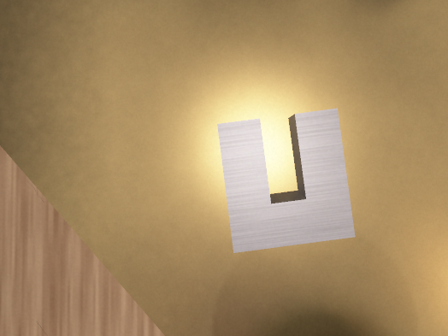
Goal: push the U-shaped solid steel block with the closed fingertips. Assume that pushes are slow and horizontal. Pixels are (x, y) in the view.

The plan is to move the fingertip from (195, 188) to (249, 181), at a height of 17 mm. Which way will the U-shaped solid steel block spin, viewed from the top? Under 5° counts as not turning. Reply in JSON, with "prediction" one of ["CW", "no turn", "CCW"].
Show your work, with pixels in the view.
In the view, it goes mostly right.
The center of mass is at (283, 181).
The push's line passes through the center of mass.
Pushing right, through the center of mass, slides it with almost no turn.
Answer: {"prediction": "no turn"}
